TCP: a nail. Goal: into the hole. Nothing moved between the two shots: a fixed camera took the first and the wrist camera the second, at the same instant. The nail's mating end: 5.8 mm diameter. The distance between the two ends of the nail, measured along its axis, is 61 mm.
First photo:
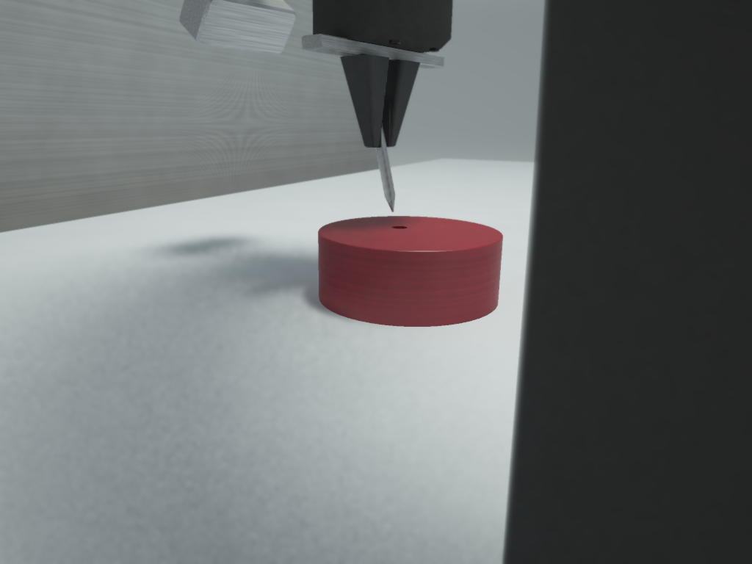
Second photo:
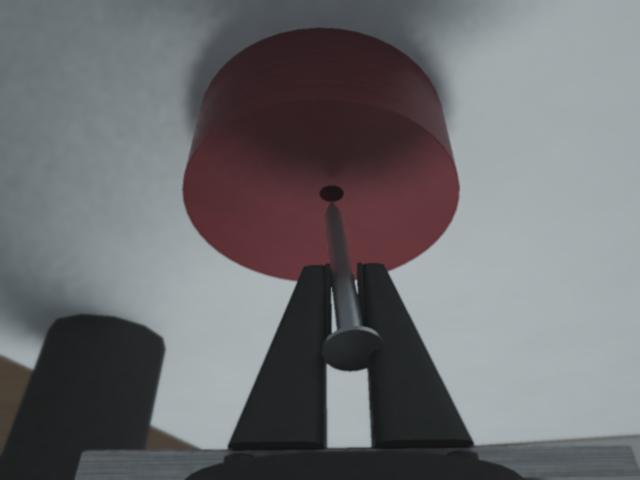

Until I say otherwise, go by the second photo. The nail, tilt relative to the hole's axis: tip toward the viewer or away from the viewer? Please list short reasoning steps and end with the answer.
If it were straight, the nail would be seen about 48° from end-on
It's seen about 31° from end-on
Its rear end leans 48 - 31 = 17° toward the viewer, so its tip points away from the viewer
=> Away
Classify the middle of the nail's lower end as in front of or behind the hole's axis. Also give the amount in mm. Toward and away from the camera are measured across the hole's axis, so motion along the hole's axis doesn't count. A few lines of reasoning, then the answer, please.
The second photo: tip at (331, 202), hole at (331, 193)
The first photo: tip at (393, 212), hole at (399, 227)
Let g be the gap along the axis, d the offset away from the second photo's camera, and s the offset to the right in the second photo
s ≈ -0.1 mm
In the second photo it looks 2.6 mm out along the axis: 0.74 g + 0.68 d = 2.6
In the first photo it looks 8.0 mm out along the axis: 0.98 g - 0.11 d + 0.14 s = 8.0
Solving: g = 7.7 mm, d = -4.5 mm
=> In front, 4.5 mm
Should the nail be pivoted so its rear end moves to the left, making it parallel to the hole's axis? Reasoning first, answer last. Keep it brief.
Tip at (331, 202)
50 mm back along its center line: (348, 315)
If it were straight, that would be at (333, 354)
The difference has a component of 14.4 px to the right
At about 4.25 px/mm, that's 14.4 / 4.25 = 3.4 mm
Its rear end leans asin(3.4 / 50) = 4° that way, so its tip points to the left
=> Yes
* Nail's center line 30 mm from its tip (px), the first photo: (382, 155)
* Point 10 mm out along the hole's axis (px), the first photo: (400, 208)
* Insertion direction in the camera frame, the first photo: [-0.02, 0.96, 0.27]
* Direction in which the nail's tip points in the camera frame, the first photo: [0.18, 0.98, 0.02]
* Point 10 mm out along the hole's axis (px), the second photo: (331, 217)
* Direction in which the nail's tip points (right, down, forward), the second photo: [-0.06, -0.59, 0.80]
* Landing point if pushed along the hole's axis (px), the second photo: (331, 184)
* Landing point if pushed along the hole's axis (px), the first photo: (392, 226)
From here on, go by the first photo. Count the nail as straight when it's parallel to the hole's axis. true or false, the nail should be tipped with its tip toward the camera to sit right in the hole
false
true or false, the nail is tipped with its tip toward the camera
true
